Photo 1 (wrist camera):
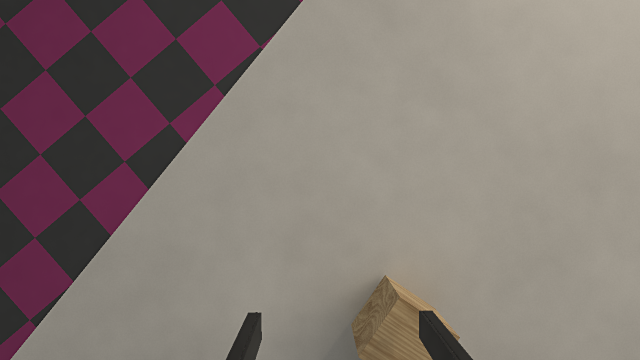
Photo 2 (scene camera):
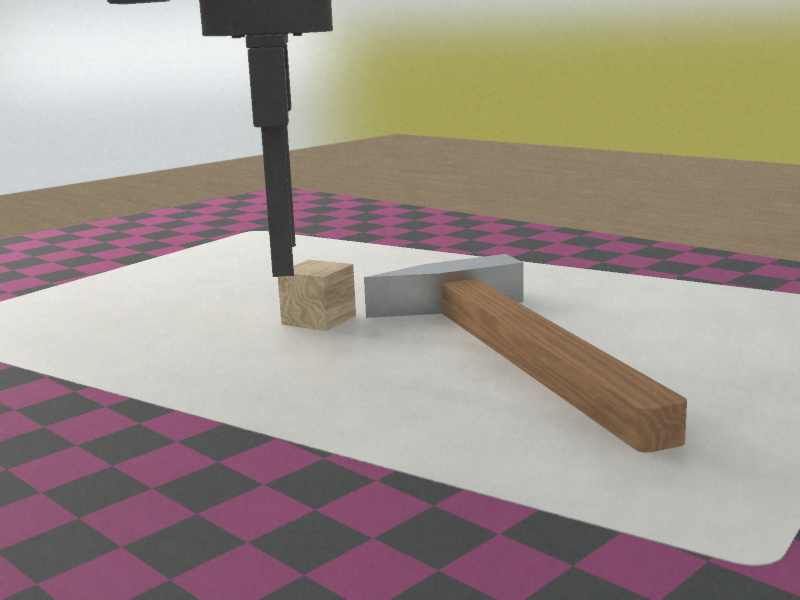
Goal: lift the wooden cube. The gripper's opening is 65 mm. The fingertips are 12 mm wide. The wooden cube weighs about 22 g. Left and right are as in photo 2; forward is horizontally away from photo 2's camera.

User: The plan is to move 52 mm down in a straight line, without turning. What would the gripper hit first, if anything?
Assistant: The wooden cube
